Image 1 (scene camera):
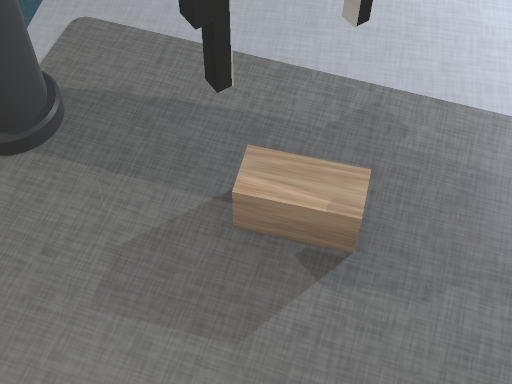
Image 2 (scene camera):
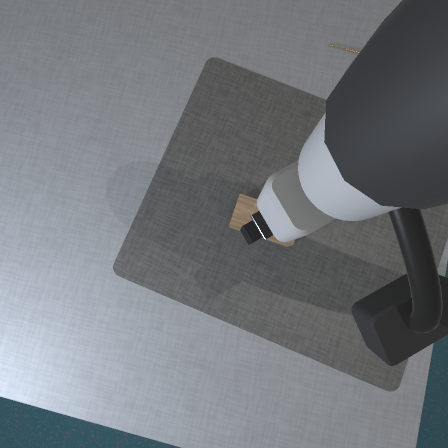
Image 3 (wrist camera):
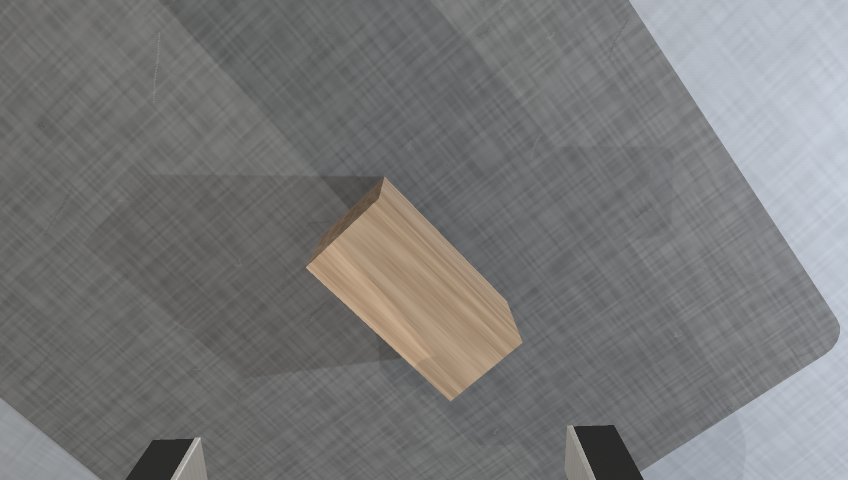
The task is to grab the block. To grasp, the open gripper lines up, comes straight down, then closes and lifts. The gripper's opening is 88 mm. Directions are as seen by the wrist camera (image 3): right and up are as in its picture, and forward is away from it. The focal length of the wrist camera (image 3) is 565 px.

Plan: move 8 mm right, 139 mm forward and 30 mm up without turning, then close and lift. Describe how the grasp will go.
It's held firmly, and lifts cleanly.
